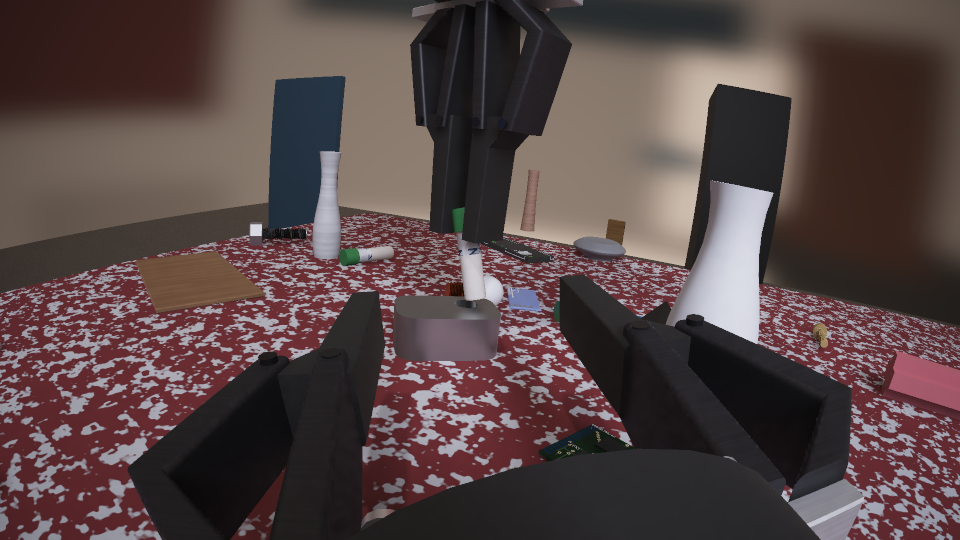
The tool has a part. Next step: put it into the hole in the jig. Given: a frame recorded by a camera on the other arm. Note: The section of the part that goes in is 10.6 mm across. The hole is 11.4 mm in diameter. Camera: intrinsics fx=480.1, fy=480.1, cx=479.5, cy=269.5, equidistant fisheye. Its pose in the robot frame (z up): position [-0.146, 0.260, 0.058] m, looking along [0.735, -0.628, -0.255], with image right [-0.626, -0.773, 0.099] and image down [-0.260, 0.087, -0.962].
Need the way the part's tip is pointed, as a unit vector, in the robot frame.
[-0.31, -0.03, -0.95]
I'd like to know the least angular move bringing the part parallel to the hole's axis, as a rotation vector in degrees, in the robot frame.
[2, -18, 0]
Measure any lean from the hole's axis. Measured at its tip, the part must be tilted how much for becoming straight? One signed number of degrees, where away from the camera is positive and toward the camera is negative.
+12.8°
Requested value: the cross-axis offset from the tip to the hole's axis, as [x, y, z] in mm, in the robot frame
[3.1, 3.4, 0.0]
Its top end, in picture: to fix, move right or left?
right
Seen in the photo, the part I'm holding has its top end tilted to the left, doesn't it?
Yes
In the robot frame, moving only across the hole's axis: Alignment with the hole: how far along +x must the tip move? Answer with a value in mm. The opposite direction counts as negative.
3.1
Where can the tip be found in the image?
(475, 298)
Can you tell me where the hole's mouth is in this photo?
(465, 303)
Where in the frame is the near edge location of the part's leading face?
(475, 299)
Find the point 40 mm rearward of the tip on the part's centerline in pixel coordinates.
(465, 217)
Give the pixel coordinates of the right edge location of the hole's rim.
(477, 305)
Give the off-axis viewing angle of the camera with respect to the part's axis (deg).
84.6°
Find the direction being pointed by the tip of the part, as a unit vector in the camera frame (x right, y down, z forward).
[0.13, 0.99, 0.04]
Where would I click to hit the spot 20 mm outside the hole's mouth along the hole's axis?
(469, 264)
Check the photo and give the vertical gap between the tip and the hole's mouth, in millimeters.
3.1 mm
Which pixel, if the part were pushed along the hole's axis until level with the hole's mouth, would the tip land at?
(475, 304)
